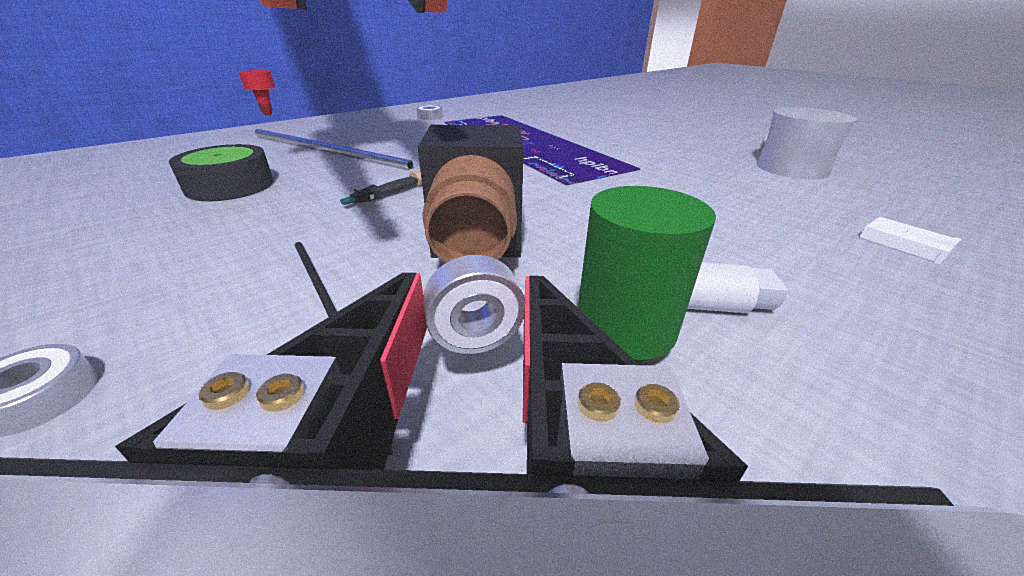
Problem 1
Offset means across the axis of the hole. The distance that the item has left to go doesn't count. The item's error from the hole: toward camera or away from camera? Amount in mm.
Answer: Away from camera, 1.0 mm.
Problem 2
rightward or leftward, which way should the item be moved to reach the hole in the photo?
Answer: leftward
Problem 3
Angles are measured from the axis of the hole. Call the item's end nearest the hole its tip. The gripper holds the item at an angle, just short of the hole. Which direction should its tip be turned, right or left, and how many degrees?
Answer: Right, 13.5 degrees
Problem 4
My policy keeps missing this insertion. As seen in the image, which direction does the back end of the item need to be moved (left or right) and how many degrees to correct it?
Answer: Left, 13.5 degrees
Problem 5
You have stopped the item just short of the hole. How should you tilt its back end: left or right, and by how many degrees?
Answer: Left, 13.5°
